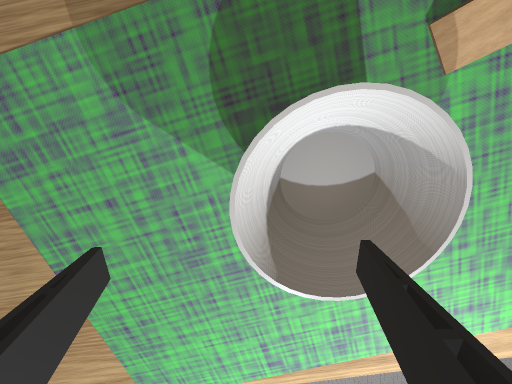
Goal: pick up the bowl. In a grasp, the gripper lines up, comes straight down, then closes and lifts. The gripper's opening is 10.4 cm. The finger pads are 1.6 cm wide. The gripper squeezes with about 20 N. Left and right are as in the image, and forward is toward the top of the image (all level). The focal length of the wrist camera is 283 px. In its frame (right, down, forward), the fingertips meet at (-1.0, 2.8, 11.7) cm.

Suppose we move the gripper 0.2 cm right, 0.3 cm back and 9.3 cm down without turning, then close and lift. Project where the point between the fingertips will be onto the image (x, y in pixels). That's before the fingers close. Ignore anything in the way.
(243, 182)

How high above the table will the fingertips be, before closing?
4.2 cm

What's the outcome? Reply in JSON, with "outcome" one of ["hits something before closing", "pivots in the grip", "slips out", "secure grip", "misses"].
{"outcome": "pivots in the grip"}

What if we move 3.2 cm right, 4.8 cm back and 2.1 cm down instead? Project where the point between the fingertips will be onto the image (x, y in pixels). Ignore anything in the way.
(296, 307)

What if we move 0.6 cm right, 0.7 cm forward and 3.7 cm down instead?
(248, 204)

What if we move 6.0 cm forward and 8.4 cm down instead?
(237, 90)

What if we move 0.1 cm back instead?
(232, 261)

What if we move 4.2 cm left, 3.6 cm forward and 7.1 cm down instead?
(166, 135)

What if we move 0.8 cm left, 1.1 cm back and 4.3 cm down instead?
(224, 229)

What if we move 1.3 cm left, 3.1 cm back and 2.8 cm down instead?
(214, 273)

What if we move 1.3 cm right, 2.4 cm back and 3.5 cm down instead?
(260, 256)
